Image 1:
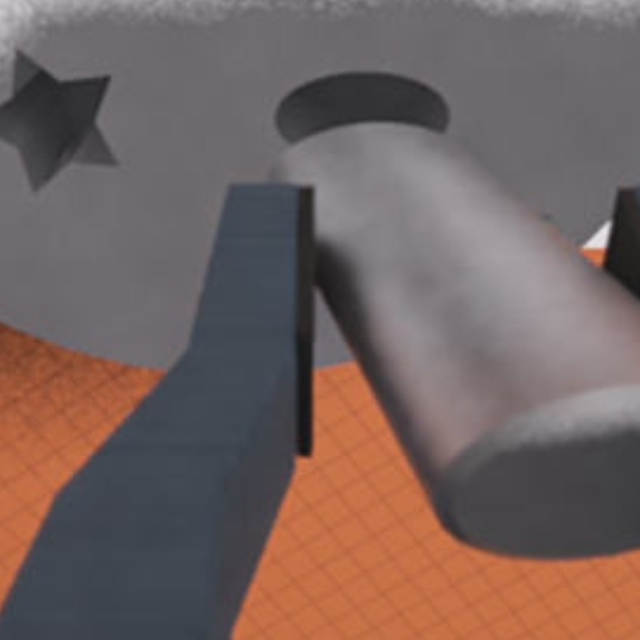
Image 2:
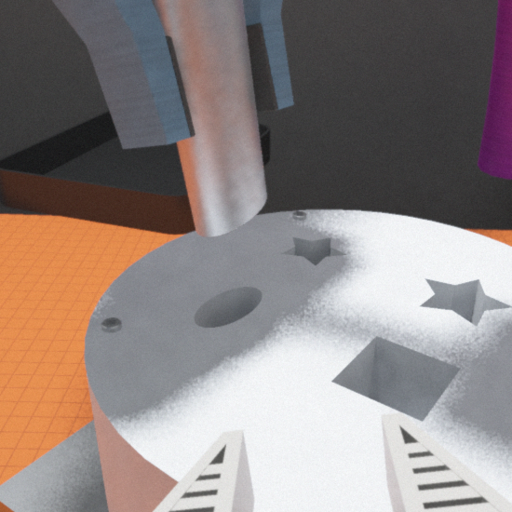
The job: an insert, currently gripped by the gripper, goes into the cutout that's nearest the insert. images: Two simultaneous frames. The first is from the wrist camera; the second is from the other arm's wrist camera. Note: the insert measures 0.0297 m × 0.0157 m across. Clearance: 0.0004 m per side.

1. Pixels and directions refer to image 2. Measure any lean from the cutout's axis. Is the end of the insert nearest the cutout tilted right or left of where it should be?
right
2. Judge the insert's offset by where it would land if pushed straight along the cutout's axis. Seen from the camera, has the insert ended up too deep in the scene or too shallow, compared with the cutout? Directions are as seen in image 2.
Too shallow
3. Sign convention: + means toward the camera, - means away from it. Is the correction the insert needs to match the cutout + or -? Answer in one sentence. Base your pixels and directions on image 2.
The correction is -.
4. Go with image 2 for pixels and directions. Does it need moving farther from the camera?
Yes.
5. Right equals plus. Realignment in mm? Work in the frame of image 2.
-1.6 mm
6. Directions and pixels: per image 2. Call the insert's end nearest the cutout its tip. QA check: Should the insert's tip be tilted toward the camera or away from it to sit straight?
The tip should be tilted 10° toward the camera.
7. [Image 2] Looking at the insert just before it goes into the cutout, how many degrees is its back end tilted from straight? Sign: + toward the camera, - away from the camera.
+10°
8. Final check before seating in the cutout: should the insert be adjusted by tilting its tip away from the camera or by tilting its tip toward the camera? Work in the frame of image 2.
It should be adjusted by tilting its tip 10° toward the camera.
